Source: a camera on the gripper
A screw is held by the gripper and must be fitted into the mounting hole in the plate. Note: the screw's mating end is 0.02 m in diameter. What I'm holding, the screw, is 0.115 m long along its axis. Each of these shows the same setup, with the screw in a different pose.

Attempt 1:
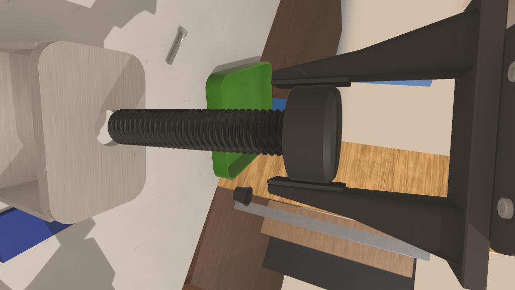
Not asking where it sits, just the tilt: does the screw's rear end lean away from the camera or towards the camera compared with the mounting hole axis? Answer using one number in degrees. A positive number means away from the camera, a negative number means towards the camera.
-1
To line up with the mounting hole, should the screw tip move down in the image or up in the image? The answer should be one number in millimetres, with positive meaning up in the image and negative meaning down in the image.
-2

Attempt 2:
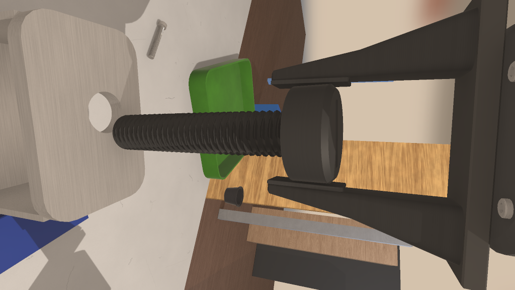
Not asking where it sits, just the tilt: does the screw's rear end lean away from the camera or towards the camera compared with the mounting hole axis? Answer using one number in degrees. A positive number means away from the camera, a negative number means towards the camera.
-7
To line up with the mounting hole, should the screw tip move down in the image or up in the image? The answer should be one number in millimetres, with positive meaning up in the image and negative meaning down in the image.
+10

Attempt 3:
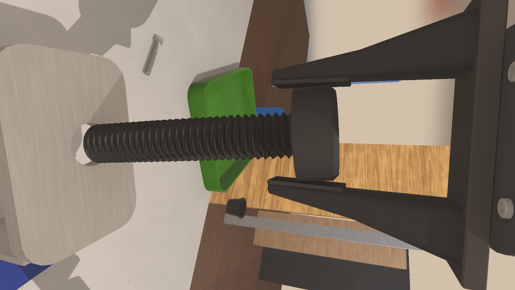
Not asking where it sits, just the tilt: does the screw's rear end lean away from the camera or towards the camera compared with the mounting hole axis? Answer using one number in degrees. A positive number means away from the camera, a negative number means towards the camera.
+5
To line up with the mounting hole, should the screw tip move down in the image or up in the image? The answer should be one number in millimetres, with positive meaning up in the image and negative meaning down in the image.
0

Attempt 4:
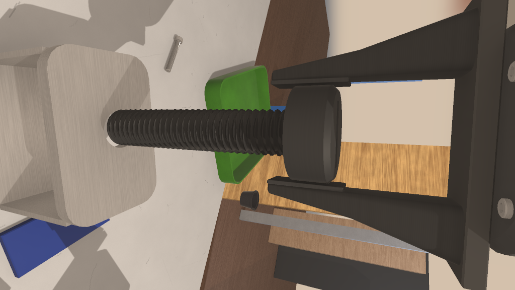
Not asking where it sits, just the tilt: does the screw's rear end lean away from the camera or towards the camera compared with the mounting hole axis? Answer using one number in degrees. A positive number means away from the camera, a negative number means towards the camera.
0
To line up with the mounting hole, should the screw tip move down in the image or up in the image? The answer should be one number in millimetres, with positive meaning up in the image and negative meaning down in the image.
-1

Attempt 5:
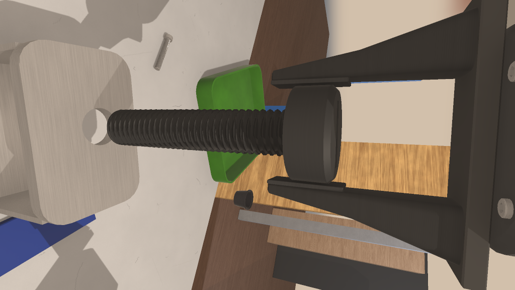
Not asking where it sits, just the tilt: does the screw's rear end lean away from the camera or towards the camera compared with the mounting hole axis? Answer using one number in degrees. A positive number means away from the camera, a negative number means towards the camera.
0
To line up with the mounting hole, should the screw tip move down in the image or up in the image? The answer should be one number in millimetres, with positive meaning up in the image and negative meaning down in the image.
0

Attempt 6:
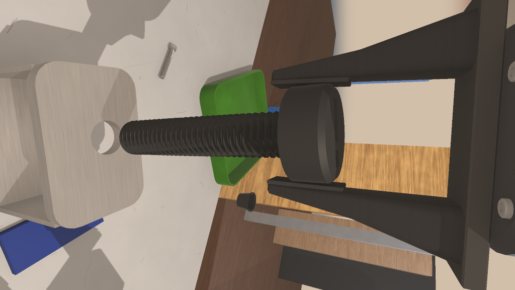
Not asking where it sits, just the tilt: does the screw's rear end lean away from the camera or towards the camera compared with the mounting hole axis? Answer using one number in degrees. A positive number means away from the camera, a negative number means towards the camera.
-4
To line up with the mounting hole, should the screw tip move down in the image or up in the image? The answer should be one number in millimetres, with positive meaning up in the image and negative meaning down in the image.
-1

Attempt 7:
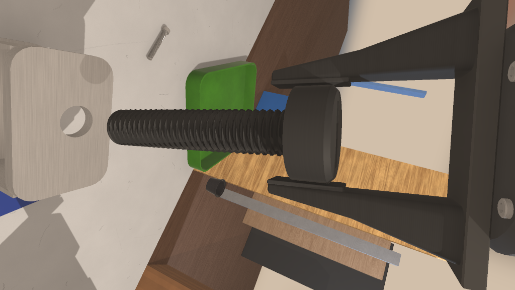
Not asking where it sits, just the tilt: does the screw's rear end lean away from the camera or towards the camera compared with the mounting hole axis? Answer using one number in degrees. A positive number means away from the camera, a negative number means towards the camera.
-4
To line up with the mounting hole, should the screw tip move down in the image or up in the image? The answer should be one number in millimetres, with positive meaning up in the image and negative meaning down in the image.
-5

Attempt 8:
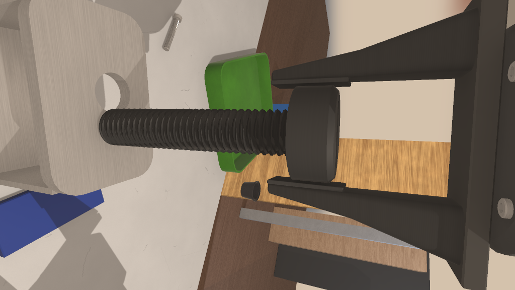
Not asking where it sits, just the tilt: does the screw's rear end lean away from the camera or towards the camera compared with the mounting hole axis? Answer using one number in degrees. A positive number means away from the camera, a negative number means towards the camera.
+3
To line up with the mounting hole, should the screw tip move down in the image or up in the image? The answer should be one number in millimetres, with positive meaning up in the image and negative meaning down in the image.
+18
